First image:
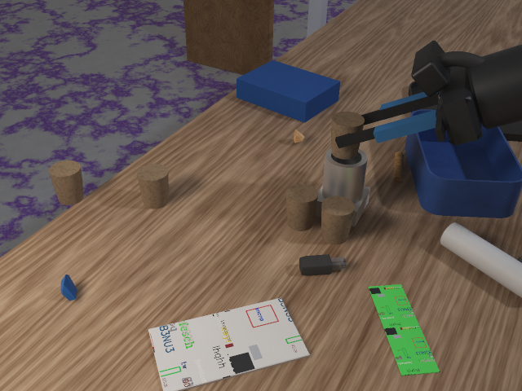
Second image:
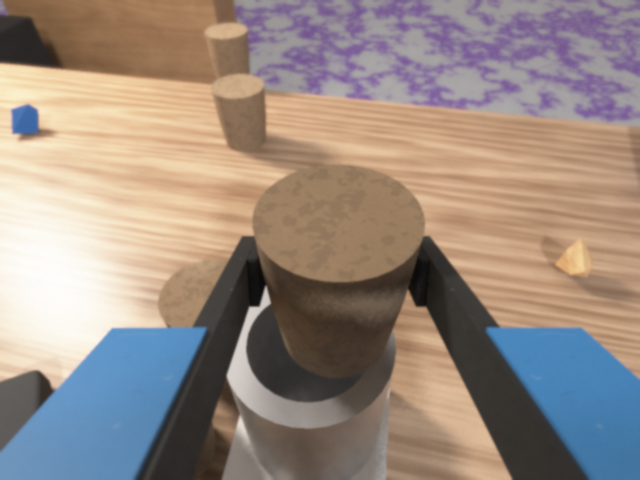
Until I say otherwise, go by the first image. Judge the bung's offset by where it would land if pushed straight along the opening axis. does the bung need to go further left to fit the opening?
no
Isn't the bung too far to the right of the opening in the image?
No
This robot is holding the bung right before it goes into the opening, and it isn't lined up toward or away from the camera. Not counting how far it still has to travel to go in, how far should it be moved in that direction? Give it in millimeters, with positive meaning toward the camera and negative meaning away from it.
+7.3 mm
